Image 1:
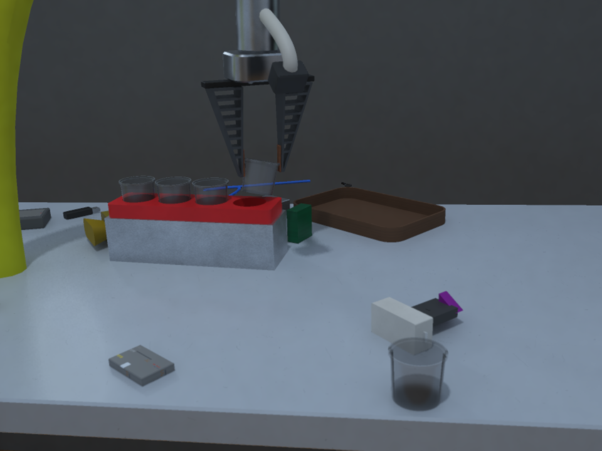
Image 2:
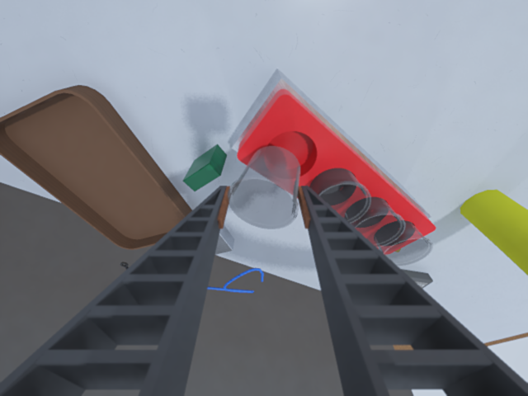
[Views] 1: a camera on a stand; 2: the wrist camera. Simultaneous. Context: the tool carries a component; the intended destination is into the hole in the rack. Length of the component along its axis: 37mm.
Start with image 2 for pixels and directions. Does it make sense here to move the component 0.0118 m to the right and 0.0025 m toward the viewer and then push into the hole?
Not yet. Swing the component's tail end 15.0° to the right and 2.8° toward the viewer, pivoting on its leading end. Then make that move, and push it straight in.
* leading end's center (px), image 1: [257, 192]
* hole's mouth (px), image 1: [249, 202]
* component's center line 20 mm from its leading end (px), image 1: [259, 175]
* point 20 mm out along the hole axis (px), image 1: [248, 184]
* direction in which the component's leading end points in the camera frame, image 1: [-0.16, 0.98, 0.12]
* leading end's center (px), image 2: [275, 168]
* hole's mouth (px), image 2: [290, 157]
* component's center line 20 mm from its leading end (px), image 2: [268, 187]
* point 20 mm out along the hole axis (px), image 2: [293, 172]
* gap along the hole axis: 0.0080 m
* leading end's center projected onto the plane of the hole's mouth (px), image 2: [274, 163]
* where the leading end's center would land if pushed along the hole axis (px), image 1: [257, 199]
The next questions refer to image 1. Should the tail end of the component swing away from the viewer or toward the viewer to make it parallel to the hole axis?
toward
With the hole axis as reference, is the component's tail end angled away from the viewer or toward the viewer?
away
